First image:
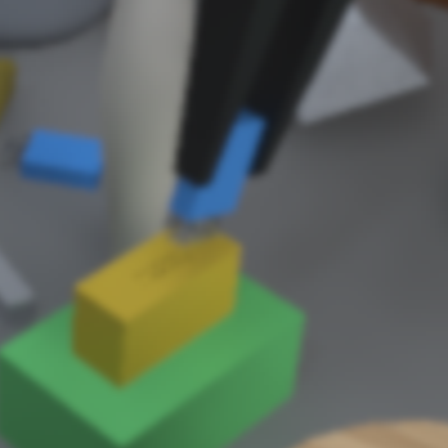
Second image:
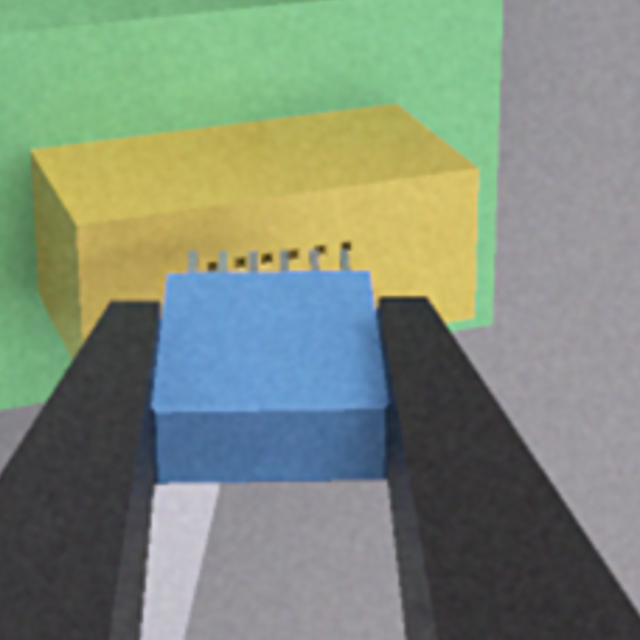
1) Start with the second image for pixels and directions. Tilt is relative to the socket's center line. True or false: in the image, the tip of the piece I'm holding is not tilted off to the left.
True

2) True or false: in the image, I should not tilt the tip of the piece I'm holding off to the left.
False

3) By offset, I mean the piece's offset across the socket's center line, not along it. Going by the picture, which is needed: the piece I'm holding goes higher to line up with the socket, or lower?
lower

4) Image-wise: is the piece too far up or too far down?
Too far up

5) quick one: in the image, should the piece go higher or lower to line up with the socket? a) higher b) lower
b

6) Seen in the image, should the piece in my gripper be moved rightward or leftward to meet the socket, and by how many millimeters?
Rightward, 3.8 mm
